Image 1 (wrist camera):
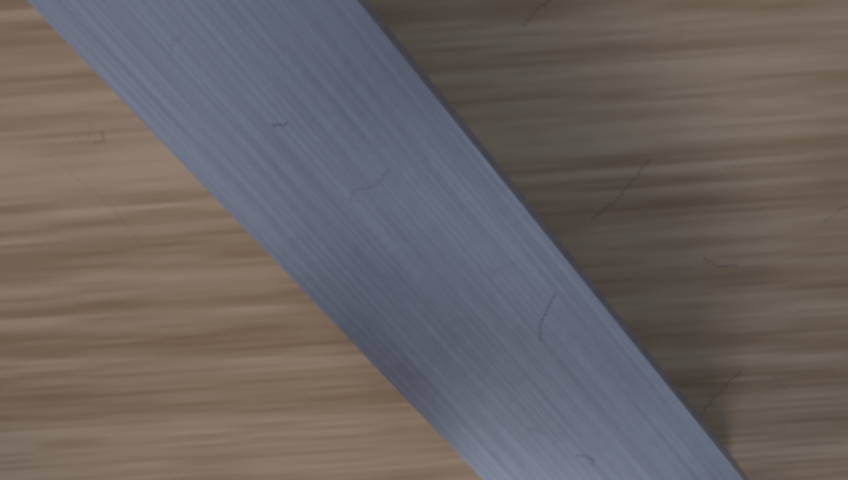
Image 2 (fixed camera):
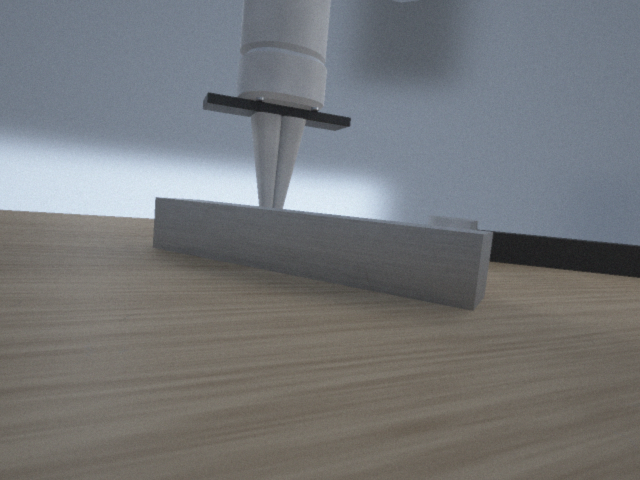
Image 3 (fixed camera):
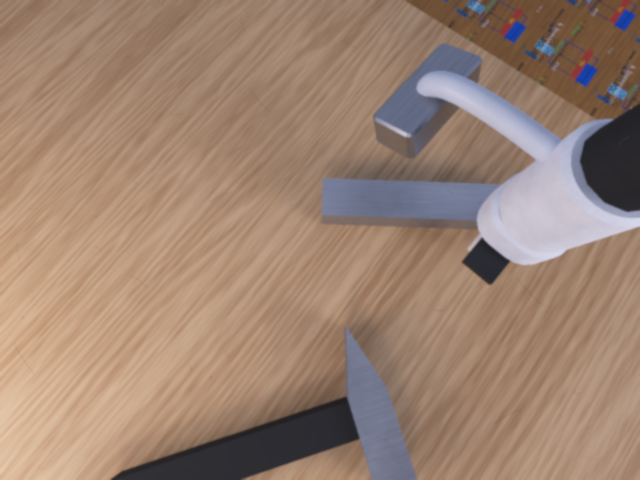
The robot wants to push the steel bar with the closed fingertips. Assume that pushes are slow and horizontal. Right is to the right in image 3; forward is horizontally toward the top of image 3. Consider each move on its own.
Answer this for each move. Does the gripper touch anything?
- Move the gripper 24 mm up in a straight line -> No
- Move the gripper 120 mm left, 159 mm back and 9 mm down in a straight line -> Yes
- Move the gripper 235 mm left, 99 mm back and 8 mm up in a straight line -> No
